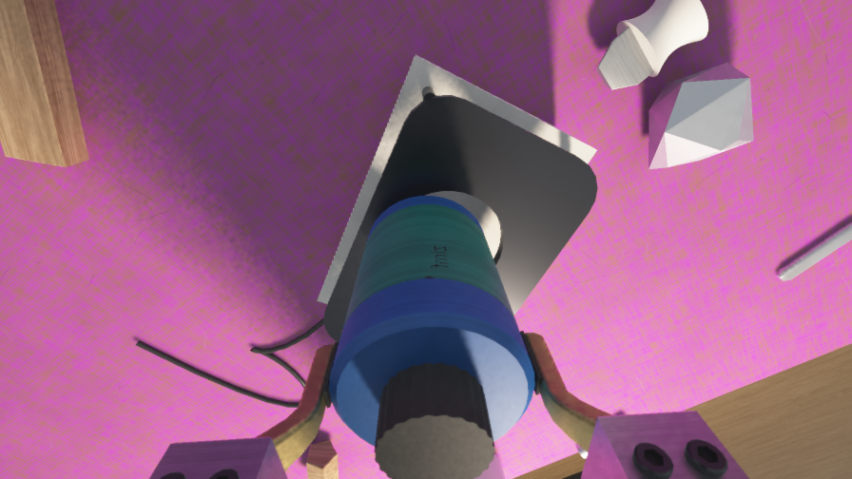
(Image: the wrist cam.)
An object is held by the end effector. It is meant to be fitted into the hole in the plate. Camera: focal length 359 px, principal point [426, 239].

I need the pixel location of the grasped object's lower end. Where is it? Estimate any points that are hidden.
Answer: [426, 249]
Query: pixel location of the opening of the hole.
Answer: [446, 245]
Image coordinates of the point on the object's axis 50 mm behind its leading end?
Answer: [430, 340]
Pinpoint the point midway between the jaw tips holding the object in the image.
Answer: [429, 344]
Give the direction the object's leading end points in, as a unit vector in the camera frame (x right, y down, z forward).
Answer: [-0.02, -0.46, 0.89]
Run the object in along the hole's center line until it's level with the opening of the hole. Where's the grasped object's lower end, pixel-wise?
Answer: [425, 239]
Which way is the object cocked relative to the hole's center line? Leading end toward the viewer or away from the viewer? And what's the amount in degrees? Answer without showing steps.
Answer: away, 1°
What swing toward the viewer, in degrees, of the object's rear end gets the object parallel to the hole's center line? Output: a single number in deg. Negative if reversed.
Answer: -1
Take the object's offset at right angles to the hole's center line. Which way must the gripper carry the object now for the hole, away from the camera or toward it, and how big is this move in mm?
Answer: Away from the camera, 4 mm.
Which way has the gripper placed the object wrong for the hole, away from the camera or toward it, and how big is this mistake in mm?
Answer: Toward the camera, 4 mm.
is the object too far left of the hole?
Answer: yes
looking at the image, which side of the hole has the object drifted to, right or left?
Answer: left
